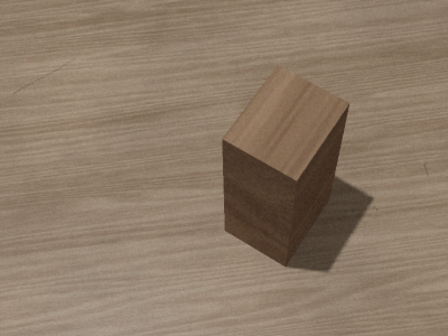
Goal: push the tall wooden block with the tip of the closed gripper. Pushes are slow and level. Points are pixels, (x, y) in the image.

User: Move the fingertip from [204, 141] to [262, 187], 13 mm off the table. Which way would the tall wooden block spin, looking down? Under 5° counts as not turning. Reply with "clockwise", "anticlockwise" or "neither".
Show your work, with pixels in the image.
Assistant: In the image, it goes mostly right.
The center of mass is at [281, 172]. Projected to the push's height, it's at [279, 202].
The push's line passes through the center of mass.
Pushing right, through the center of mass, slides it with almost no turn.
Answer: neither
